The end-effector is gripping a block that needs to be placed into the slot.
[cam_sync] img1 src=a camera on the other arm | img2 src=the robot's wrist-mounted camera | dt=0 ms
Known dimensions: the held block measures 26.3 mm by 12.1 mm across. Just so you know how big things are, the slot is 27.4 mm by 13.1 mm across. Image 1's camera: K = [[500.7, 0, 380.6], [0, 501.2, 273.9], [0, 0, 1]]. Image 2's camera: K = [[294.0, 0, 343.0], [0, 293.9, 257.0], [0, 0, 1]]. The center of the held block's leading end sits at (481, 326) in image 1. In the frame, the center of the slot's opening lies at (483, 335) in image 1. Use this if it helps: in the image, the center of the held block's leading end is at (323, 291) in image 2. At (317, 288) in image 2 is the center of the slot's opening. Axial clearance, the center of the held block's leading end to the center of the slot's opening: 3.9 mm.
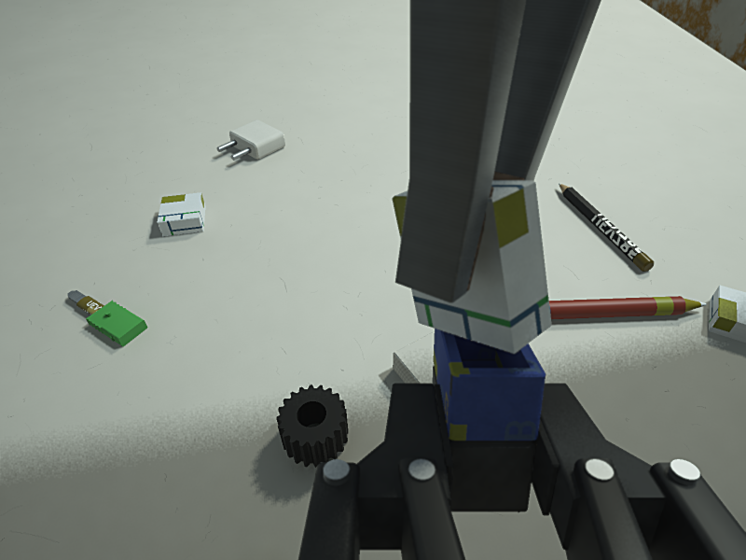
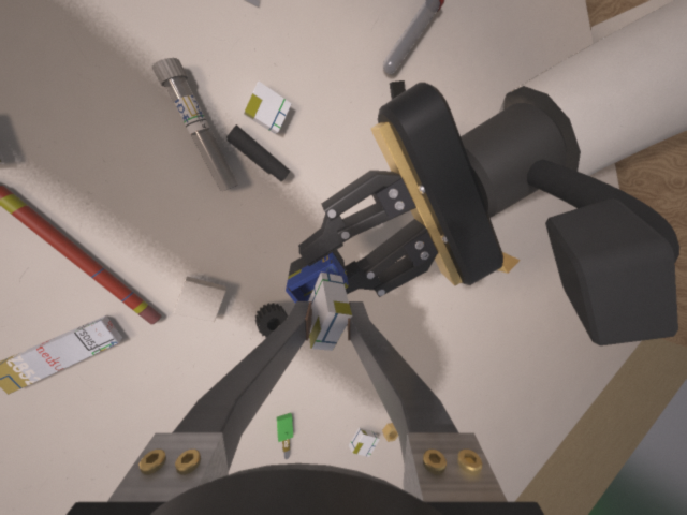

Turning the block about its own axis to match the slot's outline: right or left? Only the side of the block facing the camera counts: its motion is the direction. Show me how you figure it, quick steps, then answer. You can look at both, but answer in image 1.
Across its leading end, its midline runs from (438, 313) to (532, 340)
Matched to the slot, that would run from (471, 302) to (493, 355)
So it's rolled about 39° right
Answer: left
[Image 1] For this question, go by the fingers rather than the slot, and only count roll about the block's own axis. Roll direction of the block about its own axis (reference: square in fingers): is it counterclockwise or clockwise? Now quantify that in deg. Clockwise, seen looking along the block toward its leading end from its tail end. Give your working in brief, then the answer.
Across its leading end, its midline runs from (438, 313) to (532, 340)
Square in the fingers, that would run from (427, 323) to (542, 328)
So it's rolled about 22° clockwise
Answer: 22° clockwise
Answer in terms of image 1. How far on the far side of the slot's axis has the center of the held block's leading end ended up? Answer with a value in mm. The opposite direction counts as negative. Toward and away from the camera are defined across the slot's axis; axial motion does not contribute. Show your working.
Image 1: leading end at (481, 326), slot at (483, 335)
Image 2: leading end at (323, 291), slot at (317, 288)
Let g be the gap along the axis, d the offset away from image 1's camera, and s the offset to the right in image 1
s ≈ -0.7 mm
In image 1 it looks 1.9 mm out along the axis: 0.89 g + 0.45 d = 1.9
In image 2 it looks 3.5 mm across the axis (right is positive): -0.94 d - 0.34 s = 3.5
Solving: g = 3.9 mm, d = -3.5 mm
Answer: -3.5
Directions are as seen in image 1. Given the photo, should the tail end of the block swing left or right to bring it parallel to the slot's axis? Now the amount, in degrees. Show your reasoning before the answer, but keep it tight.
Leading end at (481, 326)
10 mm back along its center line: (473, 283)
If it were straight, that would be at (484, 282)
The difference has a component of 10.4 px left
At about 4.96 px/mm, that's 10.4 / 4.96 = 2.1 mm
Its tail end leans asin(2.1 / 10) = 12° that way, so its leading end points right
Answer: 12° right
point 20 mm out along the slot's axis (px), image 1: (490, 249)
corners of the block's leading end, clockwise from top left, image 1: (421, 324), (455, 304), (548, 328), (514, 353)
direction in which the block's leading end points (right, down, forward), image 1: [0.21, 0.92, 0.34]
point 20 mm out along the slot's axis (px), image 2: (317, 308)
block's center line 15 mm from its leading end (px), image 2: (326, 310)
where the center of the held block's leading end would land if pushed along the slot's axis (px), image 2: (323, 287)
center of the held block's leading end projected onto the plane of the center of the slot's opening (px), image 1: (479, 342)
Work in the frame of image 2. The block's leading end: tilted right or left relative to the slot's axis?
left
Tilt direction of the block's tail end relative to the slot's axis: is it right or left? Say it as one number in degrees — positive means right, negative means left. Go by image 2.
6
